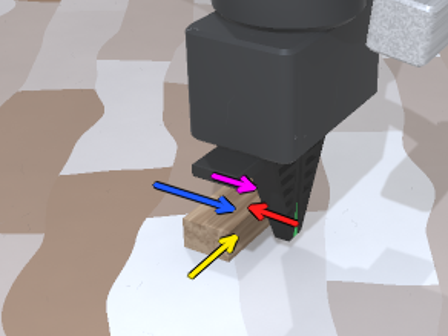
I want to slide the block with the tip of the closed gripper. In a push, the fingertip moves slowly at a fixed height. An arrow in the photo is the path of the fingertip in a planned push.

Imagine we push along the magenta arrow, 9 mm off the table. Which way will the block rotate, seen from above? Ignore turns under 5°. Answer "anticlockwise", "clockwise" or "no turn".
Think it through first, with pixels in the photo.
The push goes from (213, 175) to (253, 187).
In the photo, it goes mostly right.
The center of mass is at (235, 215).
The push's line passes above the center of mass.
Pushing right, above the center of mass, turns it clockwise.
Answer: clockwise
